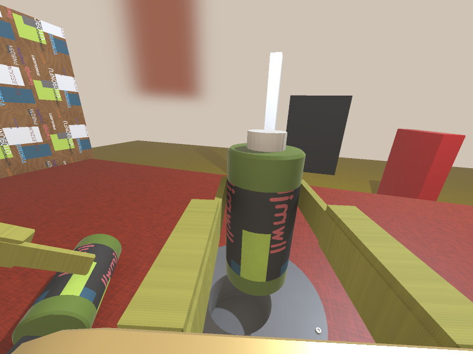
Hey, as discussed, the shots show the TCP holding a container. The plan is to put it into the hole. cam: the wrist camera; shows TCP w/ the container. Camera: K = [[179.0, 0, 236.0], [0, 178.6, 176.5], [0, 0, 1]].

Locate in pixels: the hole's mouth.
(239, 298)
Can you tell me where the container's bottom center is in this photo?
(255, 269)
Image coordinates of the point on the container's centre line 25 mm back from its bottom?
(257, 247)
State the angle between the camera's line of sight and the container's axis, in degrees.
44
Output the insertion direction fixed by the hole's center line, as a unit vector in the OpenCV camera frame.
[-0.03, 0.94, 0.33]
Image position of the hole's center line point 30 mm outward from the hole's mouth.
(240, 276)
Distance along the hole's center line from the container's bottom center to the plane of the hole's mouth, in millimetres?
43.4 mm
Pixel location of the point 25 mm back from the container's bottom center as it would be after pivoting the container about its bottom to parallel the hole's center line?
(257, 247)
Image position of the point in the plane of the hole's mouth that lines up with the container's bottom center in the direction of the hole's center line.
(252, 302)
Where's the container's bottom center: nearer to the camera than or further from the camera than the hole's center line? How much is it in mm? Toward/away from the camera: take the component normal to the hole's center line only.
1.9 mm nearer
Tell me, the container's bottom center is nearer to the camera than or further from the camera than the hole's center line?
Nearer
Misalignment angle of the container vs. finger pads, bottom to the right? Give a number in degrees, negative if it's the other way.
0
